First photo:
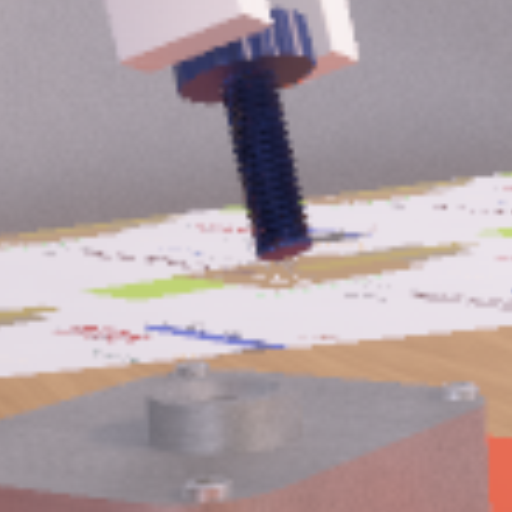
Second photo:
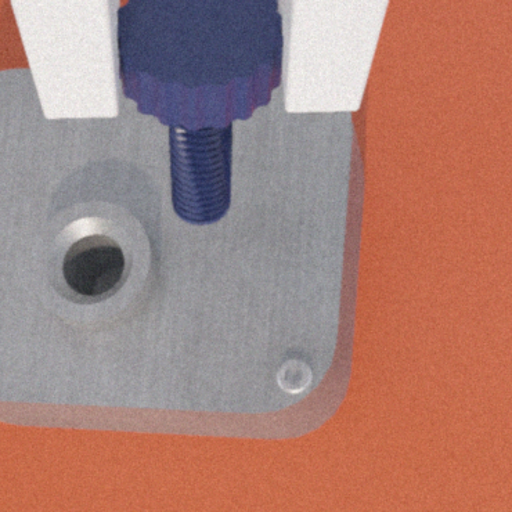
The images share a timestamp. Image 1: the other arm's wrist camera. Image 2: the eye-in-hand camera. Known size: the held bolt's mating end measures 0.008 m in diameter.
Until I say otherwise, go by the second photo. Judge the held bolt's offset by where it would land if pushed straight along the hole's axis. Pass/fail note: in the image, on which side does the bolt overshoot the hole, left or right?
Right

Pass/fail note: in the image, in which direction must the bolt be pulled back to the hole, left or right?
Left

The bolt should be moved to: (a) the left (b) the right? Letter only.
a

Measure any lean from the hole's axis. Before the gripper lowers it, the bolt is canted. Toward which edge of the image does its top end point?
Right

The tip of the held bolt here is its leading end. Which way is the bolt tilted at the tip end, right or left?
Left

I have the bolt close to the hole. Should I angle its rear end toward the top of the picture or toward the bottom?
Bottom

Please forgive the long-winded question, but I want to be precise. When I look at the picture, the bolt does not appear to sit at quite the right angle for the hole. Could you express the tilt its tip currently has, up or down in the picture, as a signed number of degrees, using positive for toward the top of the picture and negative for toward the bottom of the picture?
-18°

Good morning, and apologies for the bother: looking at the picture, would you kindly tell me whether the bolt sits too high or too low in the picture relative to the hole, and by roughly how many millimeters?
Too high, by 1.8 mm

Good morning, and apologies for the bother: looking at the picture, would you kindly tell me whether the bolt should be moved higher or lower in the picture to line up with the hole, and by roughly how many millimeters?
Lower, by 1.8 mm

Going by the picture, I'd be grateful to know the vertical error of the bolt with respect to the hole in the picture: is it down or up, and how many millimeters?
Up, 1.8 mm
